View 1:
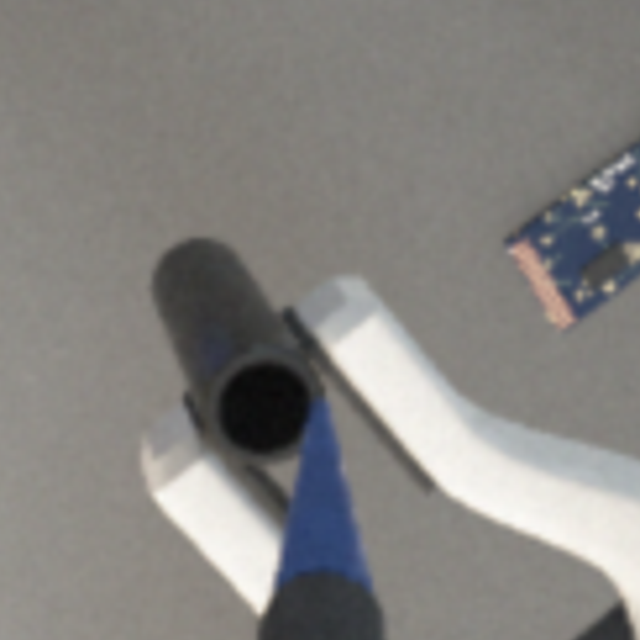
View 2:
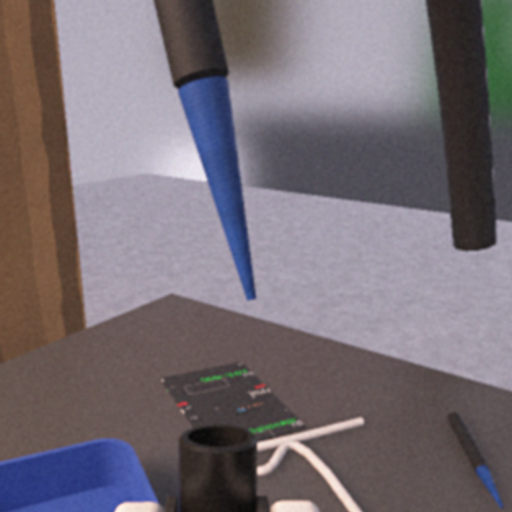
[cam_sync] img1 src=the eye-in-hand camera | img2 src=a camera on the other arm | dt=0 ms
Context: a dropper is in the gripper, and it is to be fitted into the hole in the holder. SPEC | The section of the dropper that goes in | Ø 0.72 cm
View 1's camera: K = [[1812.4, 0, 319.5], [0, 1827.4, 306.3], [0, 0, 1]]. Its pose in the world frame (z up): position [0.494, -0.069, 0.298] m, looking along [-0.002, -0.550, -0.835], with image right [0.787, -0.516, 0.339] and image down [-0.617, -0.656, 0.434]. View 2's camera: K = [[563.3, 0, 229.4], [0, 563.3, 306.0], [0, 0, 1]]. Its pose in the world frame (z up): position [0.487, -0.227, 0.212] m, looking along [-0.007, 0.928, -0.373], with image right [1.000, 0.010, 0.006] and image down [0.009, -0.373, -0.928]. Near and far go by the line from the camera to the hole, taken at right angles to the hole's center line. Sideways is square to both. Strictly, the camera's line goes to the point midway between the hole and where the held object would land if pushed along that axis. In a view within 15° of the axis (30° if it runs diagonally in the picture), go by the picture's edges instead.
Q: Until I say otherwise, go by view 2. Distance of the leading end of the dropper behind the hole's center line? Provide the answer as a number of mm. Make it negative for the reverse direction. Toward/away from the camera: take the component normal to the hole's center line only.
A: +3.8
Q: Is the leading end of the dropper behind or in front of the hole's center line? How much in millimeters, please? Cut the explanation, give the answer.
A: Behind, 3.8 mm
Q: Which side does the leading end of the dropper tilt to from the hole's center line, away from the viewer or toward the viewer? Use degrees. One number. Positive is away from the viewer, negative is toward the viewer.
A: 0
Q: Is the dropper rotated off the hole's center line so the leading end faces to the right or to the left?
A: Right
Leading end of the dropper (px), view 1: (321, 407)
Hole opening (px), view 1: (265, 408)
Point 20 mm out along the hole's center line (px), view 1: (305, 484)
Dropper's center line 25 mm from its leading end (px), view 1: (321, 575)
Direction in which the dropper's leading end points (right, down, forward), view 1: [0.00, -0.38, 0.92]
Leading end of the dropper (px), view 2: (251, 299)
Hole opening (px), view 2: (218, 435)
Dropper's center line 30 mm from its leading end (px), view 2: (203, 88)
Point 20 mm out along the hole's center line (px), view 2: (219, 294)
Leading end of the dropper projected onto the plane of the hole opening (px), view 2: (250, 427)
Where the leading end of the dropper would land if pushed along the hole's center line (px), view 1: (280, 343)
